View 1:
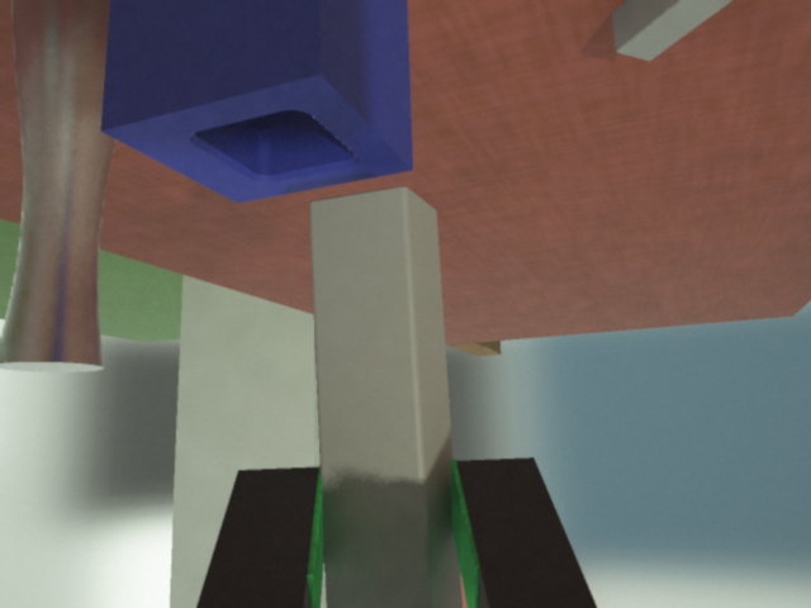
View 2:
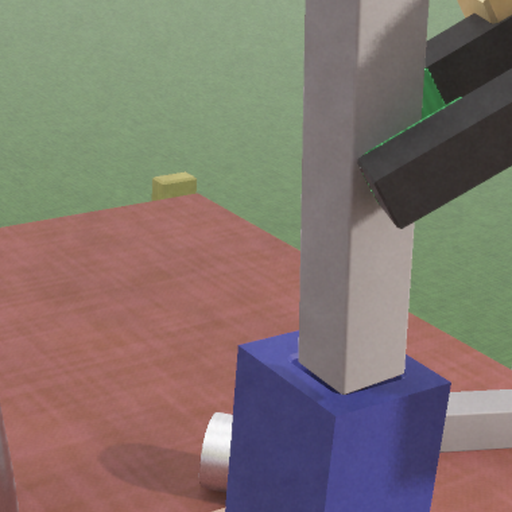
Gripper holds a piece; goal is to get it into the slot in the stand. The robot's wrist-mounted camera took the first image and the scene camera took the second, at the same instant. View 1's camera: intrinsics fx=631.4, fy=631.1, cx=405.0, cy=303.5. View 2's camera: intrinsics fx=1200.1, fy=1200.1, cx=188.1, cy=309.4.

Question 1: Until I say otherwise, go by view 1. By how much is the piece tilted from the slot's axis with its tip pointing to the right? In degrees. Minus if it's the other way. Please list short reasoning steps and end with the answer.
Tip at [375, 205]
50 mm back along its center line: [392, 522]
If it were straight, that would be at [381, 528]
The difference has a component of 13.3 px to the right
At about 6.64 px/mm, that's 13.3 / 6.64 = 2.0 mm
Its rear end leans asin(2.0 / 50) = 2° that way, so its tip points to the left
Answer: -2

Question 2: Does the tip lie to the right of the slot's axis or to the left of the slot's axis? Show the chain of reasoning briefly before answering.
Tip at [375, 205], slot at [278, 150]
Gap along the axis ≈ 7.8 mm
Pushed straight in, it lands at [374, 160]
Its miss has a component of 96.1 px to the right
Scale that way ≈ 6.24 px/mm
Offset = 96.1 / 6.24 = 15.4 mm
Answer: right

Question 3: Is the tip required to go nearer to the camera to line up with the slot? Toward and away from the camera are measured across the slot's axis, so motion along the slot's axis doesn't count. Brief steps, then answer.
View 1: tip at [375, 205], slot at [278, 150]
View 2: tip at [350, 367], slot at [346, 366]
Let g be the gap along the axis, d the offset away from view 1's camera, and s the offset to the right in view 1
s ≈ 15.4 mm
In view 1 it looks 7.8 mm out along the axis: 0.91 g + 0.42 d - 0.03 s = 7.8
In view 2 it looks 0.8 mm across the axis (right is positive): -0.97 d + 0.24 s = 0.8
Solving: g = 7.7 mm, d = 3.0 mm
Answer: yes

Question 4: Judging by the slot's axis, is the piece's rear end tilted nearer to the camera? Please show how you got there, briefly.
If it were straight, the piece would be seen about 70° from end-on
It's seen about 74° from end-on
Its rear end leans 74 - 70 = 4° further from the camera, so its tip points nearer to the camera
Answer: no

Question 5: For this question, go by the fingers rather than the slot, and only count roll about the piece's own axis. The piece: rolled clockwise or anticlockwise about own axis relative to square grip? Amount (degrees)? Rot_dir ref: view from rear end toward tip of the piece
anticlockwise, 22°
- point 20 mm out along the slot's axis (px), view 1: [276, 273]
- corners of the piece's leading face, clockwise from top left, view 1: [306, 200], [406, 184], [437, 210], [350, 223]
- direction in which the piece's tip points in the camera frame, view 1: [-0.06, -0.99, 0.12]
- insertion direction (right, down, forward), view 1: [-0.03, -0.98, 0.20]
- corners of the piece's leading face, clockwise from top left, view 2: [296, 361], [358, 341], [406, 373], [342, 396]
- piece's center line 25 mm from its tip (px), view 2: [355, 260]
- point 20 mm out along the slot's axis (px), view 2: [356, 285]
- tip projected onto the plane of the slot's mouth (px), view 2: [346, 400]
